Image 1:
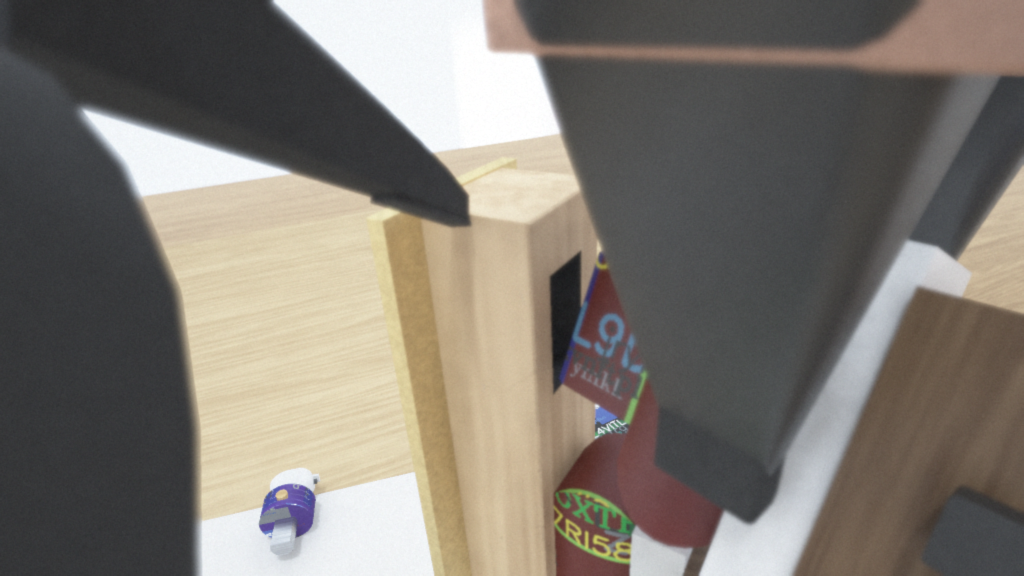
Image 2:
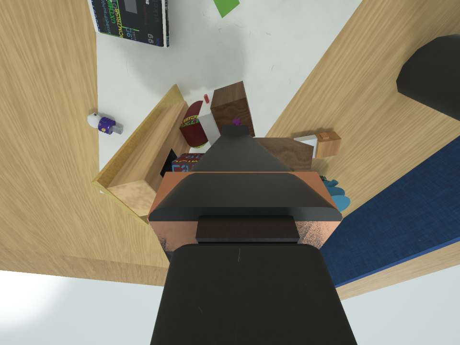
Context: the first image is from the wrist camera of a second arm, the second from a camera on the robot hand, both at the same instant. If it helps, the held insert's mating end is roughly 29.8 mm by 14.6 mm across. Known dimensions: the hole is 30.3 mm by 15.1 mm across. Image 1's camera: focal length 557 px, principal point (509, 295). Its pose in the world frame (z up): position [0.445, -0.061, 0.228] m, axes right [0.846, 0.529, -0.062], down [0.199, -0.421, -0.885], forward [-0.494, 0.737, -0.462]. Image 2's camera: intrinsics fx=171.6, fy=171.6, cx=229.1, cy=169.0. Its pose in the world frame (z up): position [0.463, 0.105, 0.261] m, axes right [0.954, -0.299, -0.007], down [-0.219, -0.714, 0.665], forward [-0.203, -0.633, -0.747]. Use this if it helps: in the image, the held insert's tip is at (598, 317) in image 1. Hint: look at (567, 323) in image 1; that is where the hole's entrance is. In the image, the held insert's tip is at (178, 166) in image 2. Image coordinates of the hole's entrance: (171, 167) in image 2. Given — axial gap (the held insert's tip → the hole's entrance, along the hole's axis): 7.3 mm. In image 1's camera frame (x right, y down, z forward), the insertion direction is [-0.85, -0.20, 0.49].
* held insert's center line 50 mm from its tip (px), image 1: (839, 428)
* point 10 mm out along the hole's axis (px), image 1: (608, 333)
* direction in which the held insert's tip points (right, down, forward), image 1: [-0.65, -0.32, 0.69]
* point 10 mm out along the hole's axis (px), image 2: (183, 164)
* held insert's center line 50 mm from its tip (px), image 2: (246, 166)
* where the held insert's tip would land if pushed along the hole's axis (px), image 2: (169, 168)
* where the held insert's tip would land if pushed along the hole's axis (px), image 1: (568, 310)

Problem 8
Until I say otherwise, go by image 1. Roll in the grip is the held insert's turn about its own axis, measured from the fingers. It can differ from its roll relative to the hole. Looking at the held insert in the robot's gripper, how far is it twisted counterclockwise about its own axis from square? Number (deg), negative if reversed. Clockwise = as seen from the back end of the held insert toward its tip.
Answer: -25

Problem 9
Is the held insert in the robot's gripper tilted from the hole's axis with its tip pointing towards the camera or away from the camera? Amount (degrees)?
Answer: away, 14 degrees

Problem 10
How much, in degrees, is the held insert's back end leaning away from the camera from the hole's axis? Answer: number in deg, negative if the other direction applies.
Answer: -14

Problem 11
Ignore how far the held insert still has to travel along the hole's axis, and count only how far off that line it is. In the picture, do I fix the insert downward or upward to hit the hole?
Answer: Fix it downward in the picture.

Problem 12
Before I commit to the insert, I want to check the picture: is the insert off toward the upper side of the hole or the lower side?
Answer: It's off toward the upper side in the picture.

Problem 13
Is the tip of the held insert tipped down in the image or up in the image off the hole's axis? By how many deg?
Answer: up, 10 degrees

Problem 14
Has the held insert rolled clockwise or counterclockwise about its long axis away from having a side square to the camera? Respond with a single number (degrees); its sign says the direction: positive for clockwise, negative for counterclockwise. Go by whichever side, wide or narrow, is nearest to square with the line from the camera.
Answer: -12

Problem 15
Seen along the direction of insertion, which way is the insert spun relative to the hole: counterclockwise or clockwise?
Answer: It's spun clockwise.

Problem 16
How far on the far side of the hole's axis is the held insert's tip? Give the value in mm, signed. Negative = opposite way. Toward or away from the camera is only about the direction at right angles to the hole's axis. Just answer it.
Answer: -1

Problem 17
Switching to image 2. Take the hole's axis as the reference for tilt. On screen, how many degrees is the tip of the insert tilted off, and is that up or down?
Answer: 14°, up

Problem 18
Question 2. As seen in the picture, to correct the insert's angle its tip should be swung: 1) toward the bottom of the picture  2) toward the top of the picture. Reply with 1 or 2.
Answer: 1

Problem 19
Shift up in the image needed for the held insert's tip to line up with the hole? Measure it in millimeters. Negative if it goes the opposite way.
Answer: +1
